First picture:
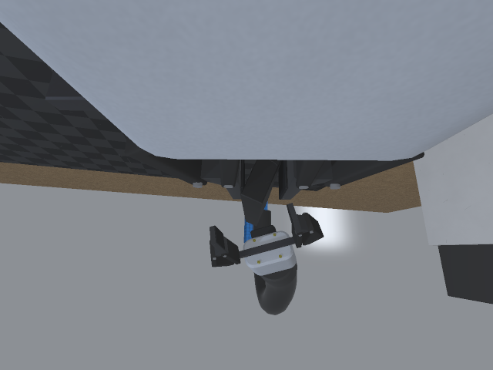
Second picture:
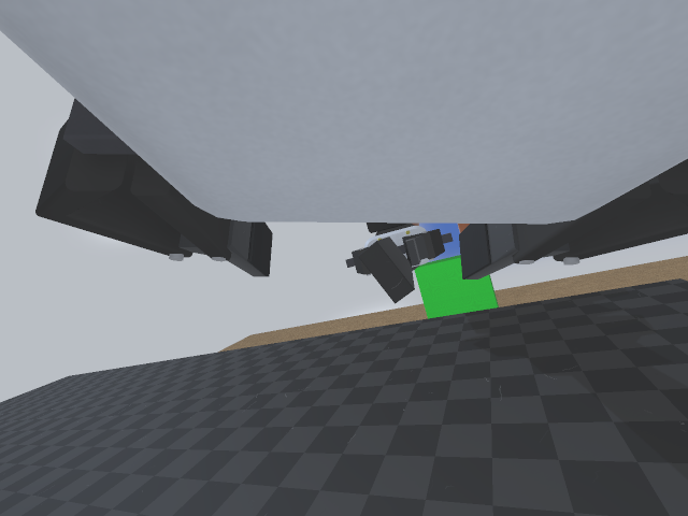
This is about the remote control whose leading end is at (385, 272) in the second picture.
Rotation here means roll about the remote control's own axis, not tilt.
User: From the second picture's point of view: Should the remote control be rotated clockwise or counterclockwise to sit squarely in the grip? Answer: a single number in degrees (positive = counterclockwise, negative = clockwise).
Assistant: -24
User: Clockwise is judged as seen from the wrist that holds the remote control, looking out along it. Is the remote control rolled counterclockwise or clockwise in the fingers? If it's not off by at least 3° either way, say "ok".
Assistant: Clockwise
